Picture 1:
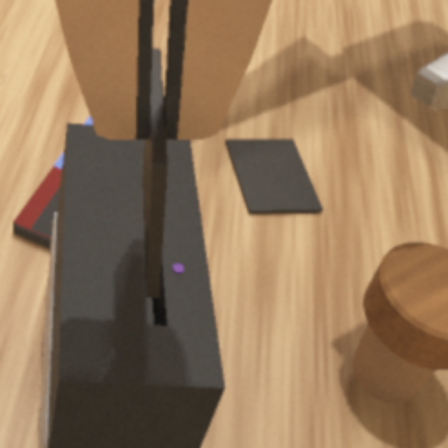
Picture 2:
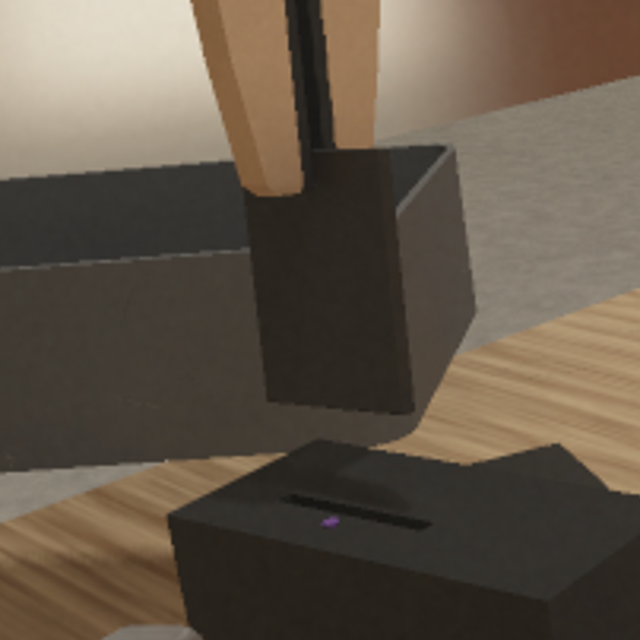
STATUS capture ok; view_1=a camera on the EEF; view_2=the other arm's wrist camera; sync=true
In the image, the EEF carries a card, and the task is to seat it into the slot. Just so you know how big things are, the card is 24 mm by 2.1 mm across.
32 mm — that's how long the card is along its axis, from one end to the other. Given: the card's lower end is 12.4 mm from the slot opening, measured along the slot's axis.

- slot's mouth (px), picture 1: (156, 268)
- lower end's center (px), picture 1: (150, 236)
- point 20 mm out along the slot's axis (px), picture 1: (174, 194)
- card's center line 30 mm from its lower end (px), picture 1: (156, 111)
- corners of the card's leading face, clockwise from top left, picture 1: (142, 182), (154, 182), (159, 298), (146, 298)
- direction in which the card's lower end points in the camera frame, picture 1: [0.00, 0.72, 0.69]
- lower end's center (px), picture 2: (338, 407)
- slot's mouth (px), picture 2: (353, 511)
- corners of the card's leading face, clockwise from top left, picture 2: (267, 402), (279, 398), (415, 412), (403, 416)
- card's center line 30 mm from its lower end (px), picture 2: (313, 166)
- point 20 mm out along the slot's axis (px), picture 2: (328, 360)
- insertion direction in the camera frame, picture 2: [0.09, 0.95, 0.30]
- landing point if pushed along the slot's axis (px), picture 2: (353, 498)
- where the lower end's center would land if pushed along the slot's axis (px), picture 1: (140, 280)
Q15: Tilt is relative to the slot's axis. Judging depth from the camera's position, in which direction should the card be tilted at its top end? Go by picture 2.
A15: Toward the camera's position
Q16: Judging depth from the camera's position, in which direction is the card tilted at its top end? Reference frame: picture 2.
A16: Away from the camera's position
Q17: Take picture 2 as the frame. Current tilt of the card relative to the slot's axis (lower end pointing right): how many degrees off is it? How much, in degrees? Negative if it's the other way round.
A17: -3
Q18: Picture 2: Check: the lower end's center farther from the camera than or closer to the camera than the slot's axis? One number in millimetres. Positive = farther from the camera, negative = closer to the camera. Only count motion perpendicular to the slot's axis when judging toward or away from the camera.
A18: 4.3
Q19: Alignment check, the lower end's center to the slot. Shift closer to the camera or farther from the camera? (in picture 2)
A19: closer
